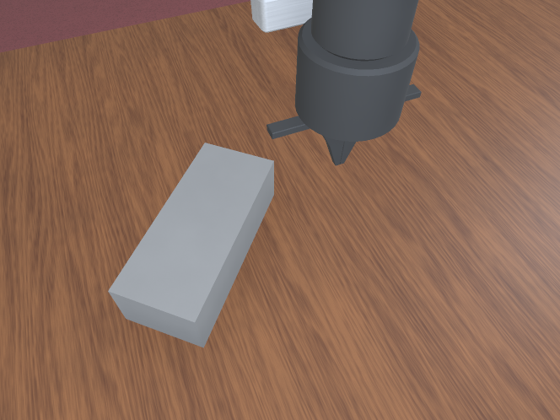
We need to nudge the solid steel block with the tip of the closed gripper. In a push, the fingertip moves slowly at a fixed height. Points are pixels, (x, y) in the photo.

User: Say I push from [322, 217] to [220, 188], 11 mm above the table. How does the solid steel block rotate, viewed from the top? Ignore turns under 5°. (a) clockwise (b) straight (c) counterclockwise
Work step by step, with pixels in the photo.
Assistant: In the photo, it goes mostly left.
The center of mass is at [204, 235]. Projected to the push's height, it's at [206, 242].
The push's line passes above the center of mass.
Pushing left, above the center of mass, turns it counterclockwise.
Answer: c
